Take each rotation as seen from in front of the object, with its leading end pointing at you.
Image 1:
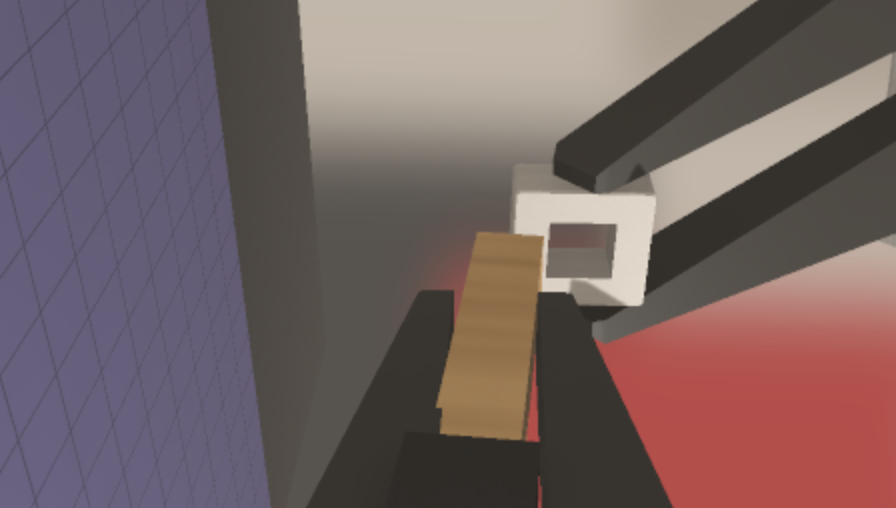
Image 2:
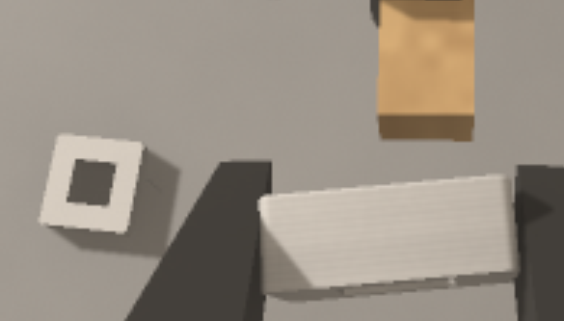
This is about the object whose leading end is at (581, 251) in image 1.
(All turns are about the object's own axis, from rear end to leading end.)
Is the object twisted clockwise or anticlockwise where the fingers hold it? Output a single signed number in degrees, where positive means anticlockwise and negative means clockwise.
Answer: -3
